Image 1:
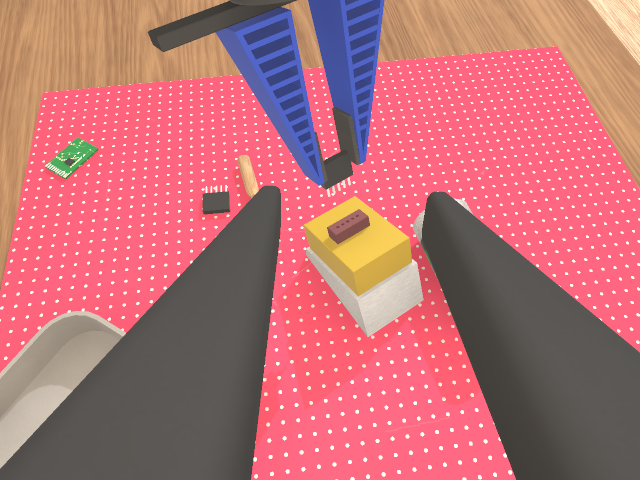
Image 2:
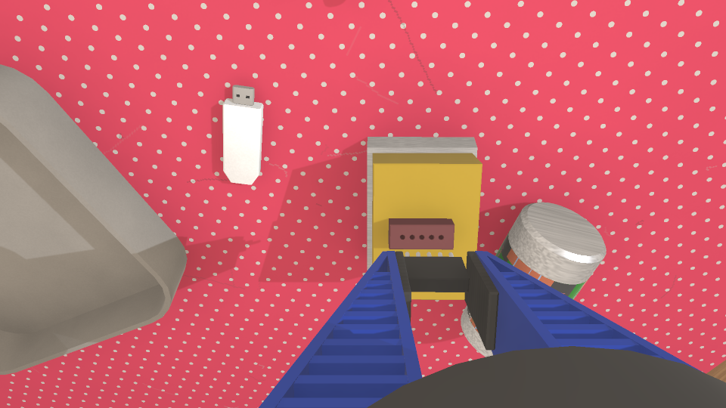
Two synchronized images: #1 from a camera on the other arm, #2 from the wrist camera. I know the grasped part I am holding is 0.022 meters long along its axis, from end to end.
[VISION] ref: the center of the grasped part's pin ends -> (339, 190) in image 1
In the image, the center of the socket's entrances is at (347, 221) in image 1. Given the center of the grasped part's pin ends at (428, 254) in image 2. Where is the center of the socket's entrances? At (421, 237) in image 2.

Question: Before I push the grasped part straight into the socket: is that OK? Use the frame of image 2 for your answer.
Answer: Not yet. Shift the grasped part 1 mm left and 2 mm away from the camera. Then slide it straight in.
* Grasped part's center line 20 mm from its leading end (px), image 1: (333, 161)
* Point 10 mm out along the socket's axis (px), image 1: (344, 208)
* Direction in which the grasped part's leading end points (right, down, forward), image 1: [0.18, 0.70, 0.69]
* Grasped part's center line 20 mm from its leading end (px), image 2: (435, 282)
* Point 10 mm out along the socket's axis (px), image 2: (424, 247)
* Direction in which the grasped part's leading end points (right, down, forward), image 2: [0.02, -0.32, 0.95]
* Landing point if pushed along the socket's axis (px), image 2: (422, 231)
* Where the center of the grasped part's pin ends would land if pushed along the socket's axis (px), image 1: (345, 219)
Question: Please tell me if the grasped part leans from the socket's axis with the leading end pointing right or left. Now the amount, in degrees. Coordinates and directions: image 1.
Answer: 0 degrees
